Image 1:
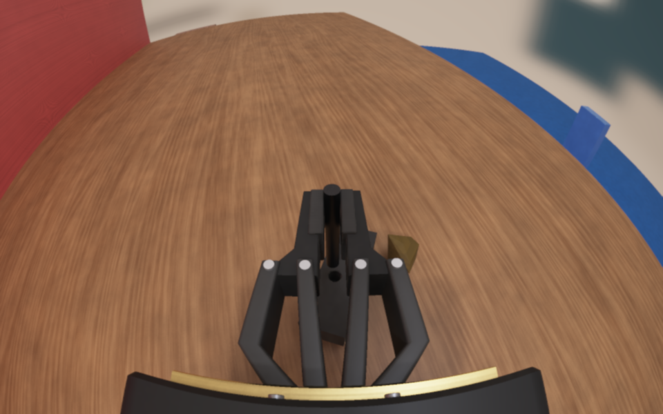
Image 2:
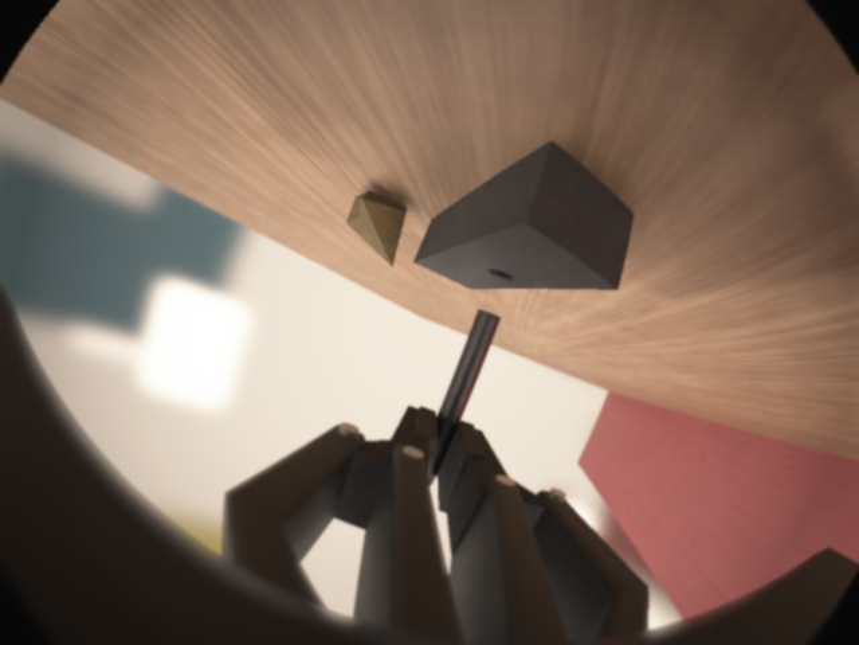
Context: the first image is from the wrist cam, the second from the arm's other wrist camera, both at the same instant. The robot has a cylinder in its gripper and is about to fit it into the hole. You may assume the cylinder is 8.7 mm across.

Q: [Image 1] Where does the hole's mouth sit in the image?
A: x=334, y=275
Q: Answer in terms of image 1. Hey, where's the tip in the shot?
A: x=332, y=262
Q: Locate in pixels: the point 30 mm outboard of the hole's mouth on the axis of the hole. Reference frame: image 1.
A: x=335, y=253
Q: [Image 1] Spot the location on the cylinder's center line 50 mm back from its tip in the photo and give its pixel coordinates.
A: x=332, y=213
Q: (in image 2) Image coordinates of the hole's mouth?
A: x=500, y=275
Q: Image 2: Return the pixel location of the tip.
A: x=489, y=313
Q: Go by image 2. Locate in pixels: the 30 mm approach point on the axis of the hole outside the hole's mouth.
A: x=469, y=356
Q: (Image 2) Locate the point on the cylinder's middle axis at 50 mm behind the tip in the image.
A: x=438, y=442
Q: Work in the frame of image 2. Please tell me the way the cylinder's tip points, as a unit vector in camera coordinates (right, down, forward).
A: [0.36, -0.93, 0.00]
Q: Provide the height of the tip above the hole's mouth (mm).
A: 13.6 mm
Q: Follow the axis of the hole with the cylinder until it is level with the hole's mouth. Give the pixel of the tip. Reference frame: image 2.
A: x=502, y=278
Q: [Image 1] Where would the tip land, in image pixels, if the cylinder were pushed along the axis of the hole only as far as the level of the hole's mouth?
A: x=332, y=272
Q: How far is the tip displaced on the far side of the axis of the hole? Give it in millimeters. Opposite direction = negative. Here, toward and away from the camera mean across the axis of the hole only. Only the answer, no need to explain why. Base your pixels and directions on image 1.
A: 2.9
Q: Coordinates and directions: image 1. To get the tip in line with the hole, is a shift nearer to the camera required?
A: yes
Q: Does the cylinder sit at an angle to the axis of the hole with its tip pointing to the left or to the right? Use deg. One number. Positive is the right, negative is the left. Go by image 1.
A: 1
